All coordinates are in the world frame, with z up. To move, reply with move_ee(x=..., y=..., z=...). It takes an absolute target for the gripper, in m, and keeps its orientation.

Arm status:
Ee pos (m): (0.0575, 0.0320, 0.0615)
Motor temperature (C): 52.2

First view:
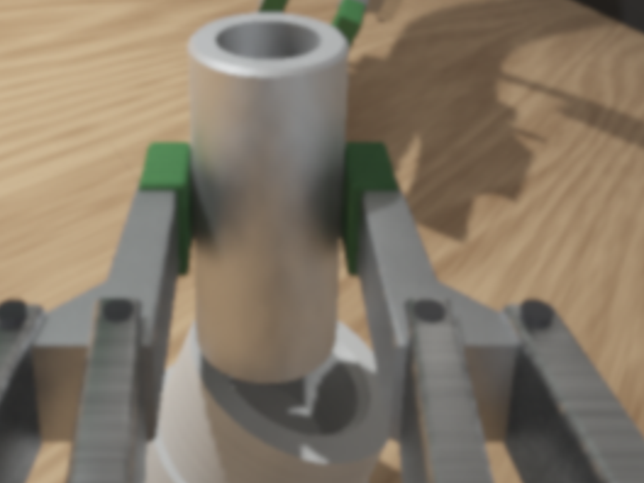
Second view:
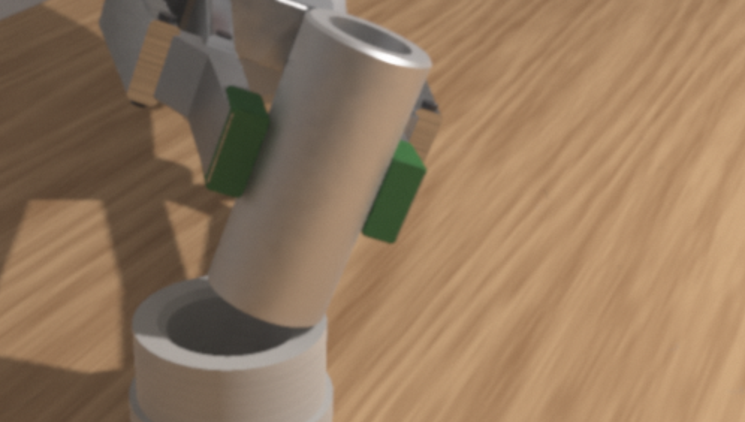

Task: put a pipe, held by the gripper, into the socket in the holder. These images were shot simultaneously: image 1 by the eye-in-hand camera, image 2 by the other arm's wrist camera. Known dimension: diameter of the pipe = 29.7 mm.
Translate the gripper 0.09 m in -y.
move_ee(x=0.0575, y=-0.0580, z=0.0615)

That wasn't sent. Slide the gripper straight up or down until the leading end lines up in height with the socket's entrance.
move_ee(x=0.0575, y=0.0320, z=0.0549)

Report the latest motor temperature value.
52.2 C
